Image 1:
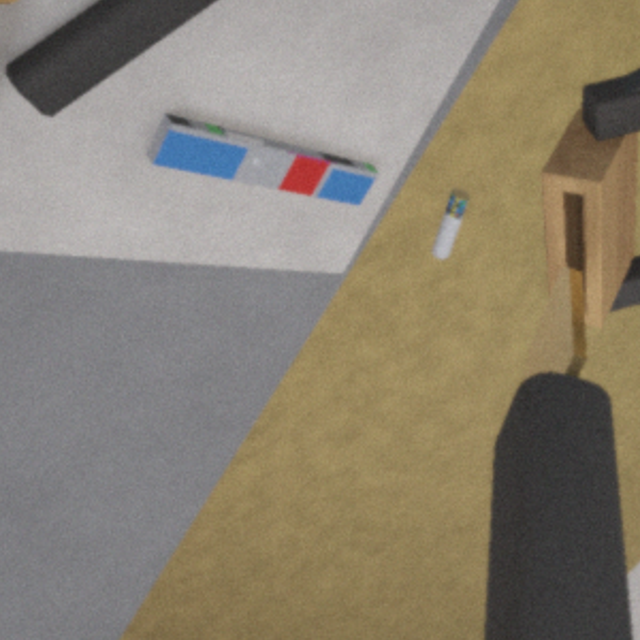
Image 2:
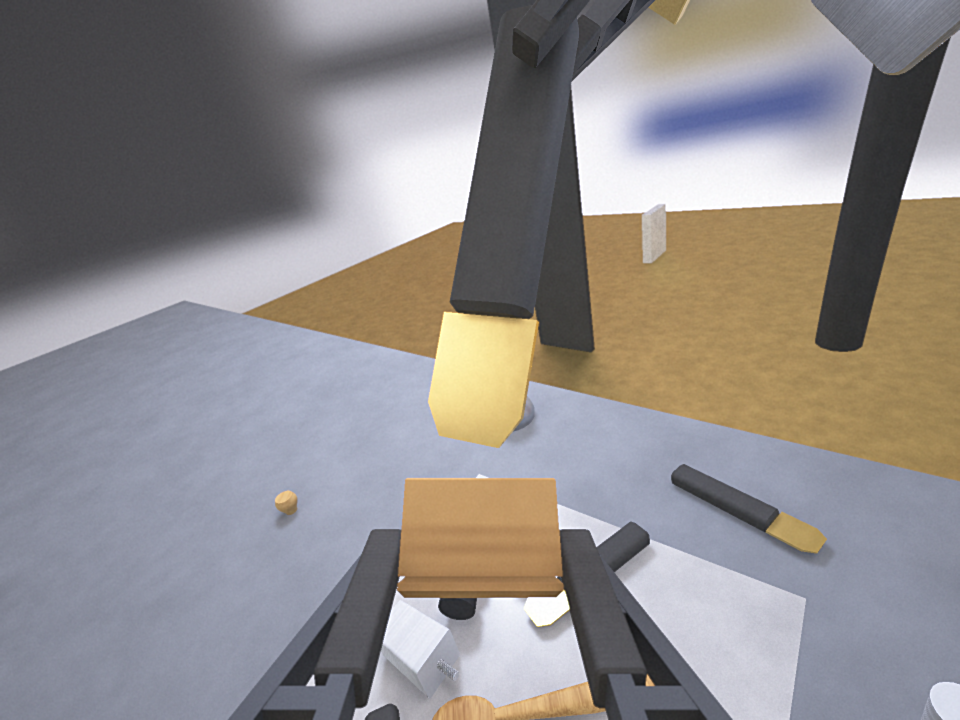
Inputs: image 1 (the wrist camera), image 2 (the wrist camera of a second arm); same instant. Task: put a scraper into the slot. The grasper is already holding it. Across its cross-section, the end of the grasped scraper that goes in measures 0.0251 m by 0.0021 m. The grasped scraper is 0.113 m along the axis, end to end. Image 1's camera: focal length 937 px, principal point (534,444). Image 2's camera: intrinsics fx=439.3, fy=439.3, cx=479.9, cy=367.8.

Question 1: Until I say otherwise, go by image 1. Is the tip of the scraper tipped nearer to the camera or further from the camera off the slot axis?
Further

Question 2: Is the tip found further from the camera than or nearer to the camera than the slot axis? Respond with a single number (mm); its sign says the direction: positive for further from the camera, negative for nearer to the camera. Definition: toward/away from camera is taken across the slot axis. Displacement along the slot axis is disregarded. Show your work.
Image 1: tip at (549,304), slot at (572,256)
Image 2: tip at (468,441), slot at (480,482)
Let g be the gap along the axis, d the offset away from image 1's camera, and s the offset to the right in image 1
s ≈ 0.2 mm
In image 1 it looks 9.2 mm out along the axis: 0.7 g + 0.72 d = 9.2
In image 2 it looks 9.6 mm out along the axis: 0.98 g - 0.07 d + 0.17 s = 9.6
Solving: g = 10.0 mm, d = 3.1 mm
Final answer: 3.1

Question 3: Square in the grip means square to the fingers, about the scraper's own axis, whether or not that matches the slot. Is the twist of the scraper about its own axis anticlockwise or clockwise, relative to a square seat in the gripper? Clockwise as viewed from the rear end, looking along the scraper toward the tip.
Clockwise

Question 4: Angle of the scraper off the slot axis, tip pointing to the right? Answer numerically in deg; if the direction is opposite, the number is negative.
-15

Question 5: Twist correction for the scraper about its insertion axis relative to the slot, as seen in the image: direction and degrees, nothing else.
counterclockwise 20°

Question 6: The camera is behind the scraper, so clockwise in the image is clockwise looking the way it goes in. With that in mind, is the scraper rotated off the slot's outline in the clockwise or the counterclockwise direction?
It's rotated off in the clockwise direction.
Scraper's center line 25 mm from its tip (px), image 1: (551,392)
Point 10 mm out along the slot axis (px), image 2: (480,440)
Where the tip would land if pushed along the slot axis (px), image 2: (468,482)
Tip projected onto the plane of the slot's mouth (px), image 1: (567,268)

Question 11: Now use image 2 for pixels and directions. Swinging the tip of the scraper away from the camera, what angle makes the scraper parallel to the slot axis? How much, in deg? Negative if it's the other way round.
-21

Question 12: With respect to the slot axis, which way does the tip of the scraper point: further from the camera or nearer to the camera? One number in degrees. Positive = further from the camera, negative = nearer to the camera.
21
